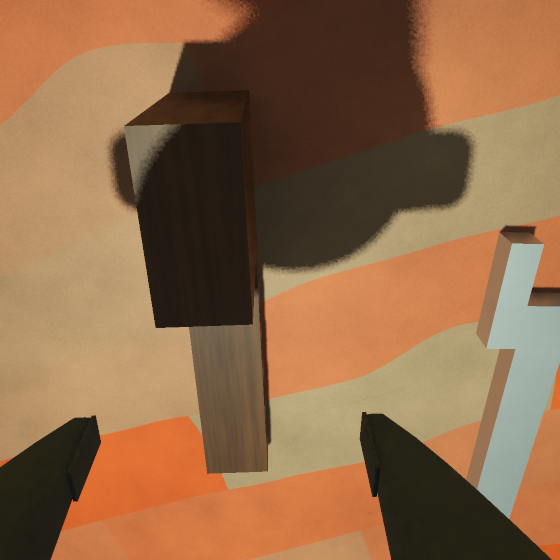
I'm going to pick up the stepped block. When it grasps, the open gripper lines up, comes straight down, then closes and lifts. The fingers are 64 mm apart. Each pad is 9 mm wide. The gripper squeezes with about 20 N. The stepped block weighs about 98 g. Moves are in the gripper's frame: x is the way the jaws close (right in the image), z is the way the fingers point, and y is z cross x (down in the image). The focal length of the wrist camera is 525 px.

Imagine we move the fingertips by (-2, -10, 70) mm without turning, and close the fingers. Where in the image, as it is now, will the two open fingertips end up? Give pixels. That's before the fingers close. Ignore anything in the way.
(145, 268) and (325, 267)

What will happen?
It's held firmly, and lifts cleanly.

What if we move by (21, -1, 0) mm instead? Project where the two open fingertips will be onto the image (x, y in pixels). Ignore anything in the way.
(185, 423) and (445, 420)

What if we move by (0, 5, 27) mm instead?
(127, 379) and (345, 377)

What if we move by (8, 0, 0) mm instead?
(129, 428) and (391, 424)

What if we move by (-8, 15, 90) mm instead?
(147, 304) and (303, 303)

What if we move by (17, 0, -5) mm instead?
(165, 443) and (435, 439)

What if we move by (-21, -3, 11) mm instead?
(29, 390) and (276, 387)

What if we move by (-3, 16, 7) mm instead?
(104, 455) and (342, 452)
